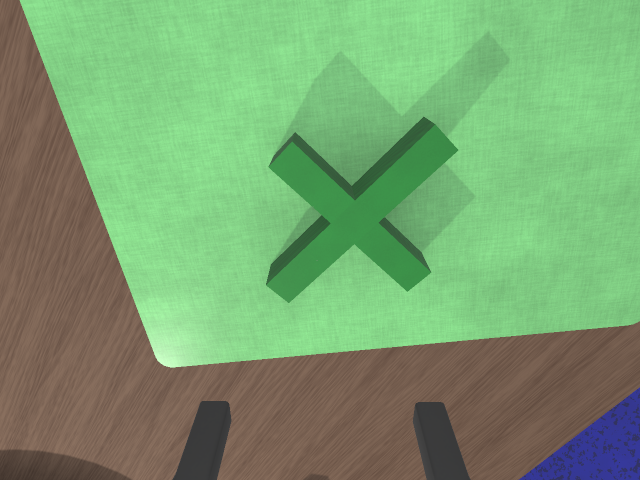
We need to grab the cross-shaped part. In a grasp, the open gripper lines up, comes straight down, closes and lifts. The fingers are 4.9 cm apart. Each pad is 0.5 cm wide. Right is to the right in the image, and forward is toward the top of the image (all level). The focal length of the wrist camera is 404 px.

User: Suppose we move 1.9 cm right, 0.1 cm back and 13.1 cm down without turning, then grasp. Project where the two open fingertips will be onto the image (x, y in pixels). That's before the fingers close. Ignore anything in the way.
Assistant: (311, 224) and (399, 224)

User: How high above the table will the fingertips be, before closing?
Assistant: 3.0 cm

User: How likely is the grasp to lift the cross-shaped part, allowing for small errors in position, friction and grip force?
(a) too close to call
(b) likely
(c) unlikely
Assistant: c

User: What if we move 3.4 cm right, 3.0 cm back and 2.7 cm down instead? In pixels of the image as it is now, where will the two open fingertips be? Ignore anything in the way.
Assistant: (347, 411) and (483, 411)

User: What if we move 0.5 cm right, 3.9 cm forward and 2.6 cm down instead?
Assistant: (255, 240) and (427, 240)

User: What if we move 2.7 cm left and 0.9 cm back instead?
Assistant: (136, 432) and (312, 433)
